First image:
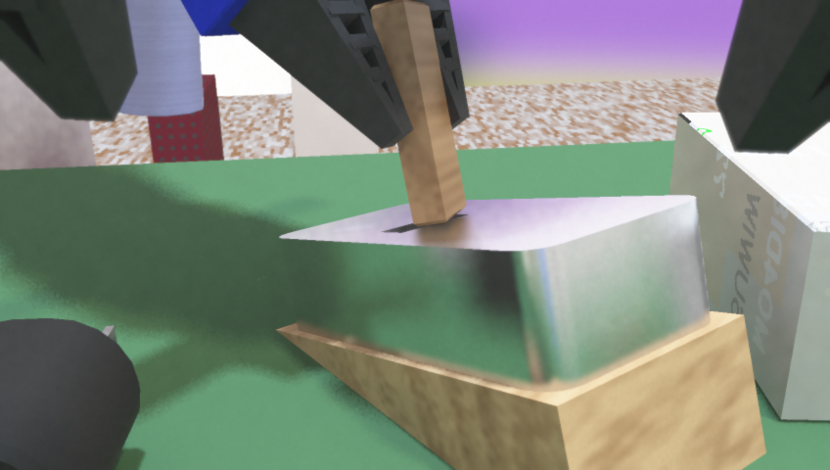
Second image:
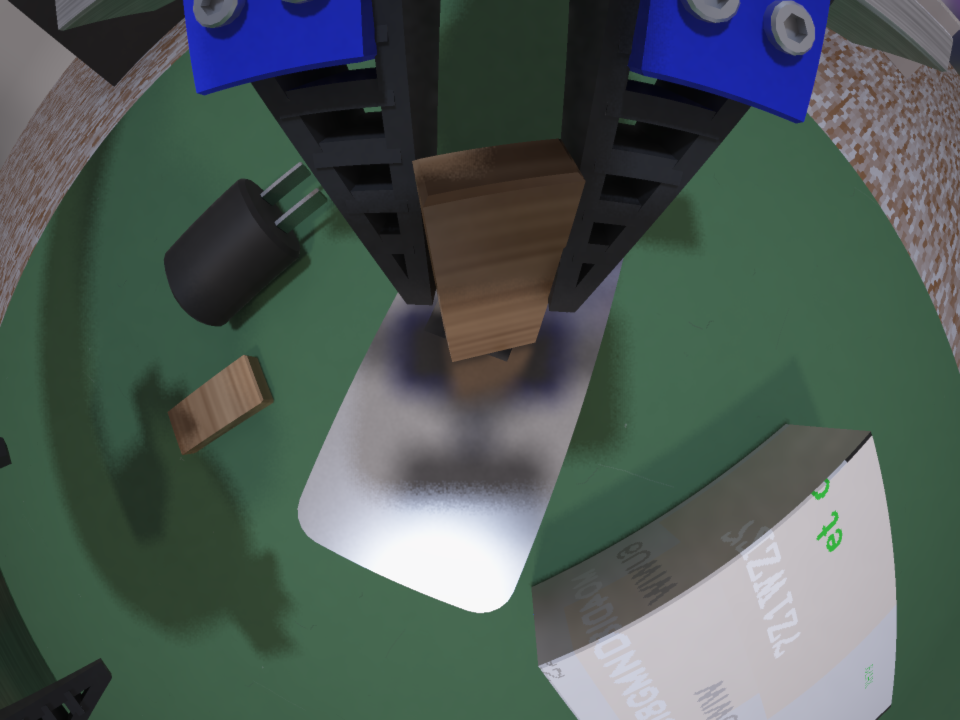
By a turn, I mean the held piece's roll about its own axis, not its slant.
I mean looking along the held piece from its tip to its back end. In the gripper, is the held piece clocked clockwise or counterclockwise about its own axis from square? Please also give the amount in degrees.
Clockwise, 17.4 degrees

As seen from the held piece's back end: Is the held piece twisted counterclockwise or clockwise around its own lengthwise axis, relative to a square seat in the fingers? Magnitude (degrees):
Counterclockwise, 17.4 degrees

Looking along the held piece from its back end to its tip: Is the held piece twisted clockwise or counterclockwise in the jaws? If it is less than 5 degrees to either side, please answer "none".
Counterclockwise

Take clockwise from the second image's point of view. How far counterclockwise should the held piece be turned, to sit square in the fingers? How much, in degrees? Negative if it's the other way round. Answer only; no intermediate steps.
-17.4
